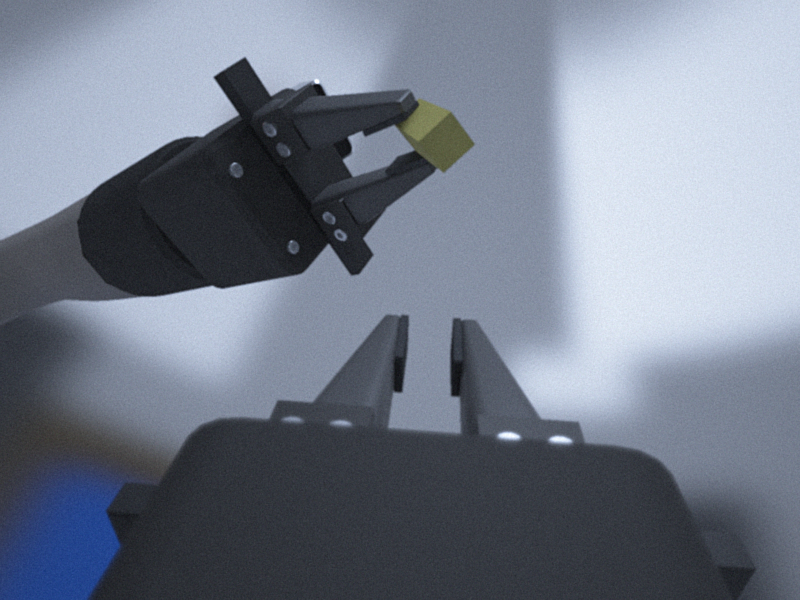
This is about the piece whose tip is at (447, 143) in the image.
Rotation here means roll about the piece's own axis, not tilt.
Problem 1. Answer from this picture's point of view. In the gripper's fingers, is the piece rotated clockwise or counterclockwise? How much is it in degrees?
11 degrees counterclockwise
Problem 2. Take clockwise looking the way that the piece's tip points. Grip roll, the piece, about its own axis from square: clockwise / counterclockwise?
clockwise
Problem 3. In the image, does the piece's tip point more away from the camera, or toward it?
toward
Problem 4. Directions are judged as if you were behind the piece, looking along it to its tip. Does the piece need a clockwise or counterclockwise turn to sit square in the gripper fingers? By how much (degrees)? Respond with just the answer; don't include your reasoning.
11 degrees counterclockwise
